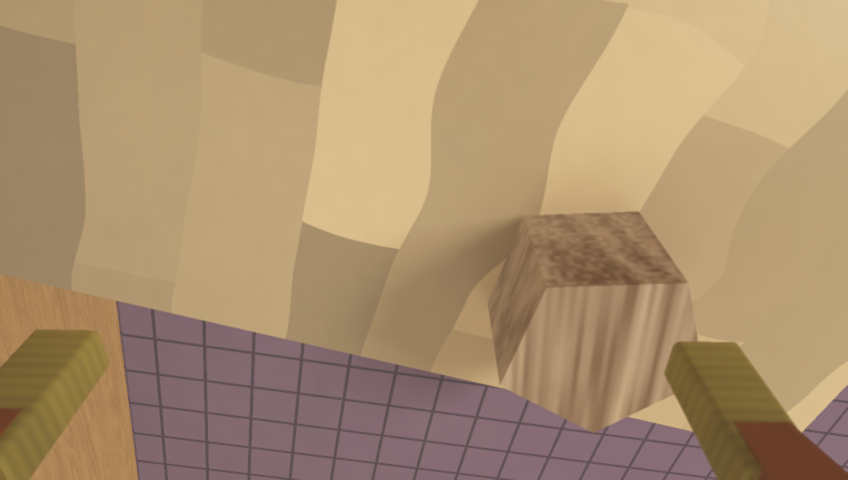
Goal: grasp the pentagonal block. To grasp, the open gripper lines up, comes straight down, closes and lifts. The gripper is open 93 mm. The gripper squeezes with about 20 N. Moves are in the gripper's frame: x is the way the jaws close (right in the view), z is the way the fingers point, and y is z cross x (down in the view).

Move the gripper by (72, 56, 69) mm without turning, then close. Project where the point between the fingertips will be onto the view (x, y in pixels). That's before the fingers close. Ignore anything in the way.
(626, 341)

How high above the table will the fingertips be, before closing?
31 mm

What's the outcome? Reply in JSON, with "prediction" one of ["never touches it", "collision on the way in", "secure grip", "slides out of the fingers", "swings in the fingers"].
{"prediction": "secure grip"}

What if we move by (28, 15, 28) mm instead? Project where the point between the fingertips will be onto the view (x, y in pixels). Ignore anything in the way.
(521, 318)

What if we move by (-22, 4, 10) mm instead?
(271, 328)

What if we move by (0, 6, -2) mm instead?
(387, 389)

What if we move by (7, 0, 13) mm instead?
(428, 304)
